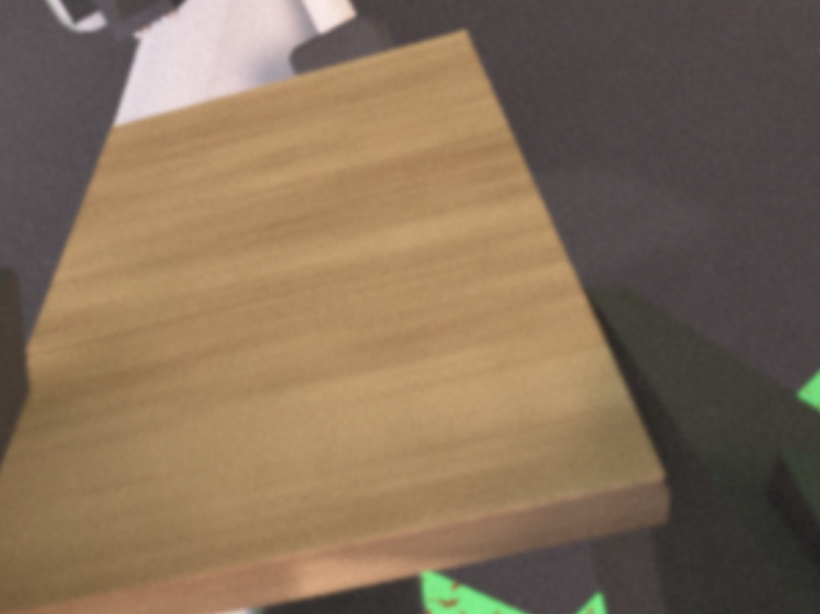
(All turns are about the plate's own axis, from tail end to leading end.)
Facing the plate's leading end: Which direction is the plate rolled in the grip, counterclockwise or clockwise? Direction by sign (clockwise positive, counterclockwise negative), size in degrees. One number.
18
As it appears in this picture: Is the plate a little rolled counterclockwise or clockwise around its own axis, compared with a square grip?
Counterclockwise
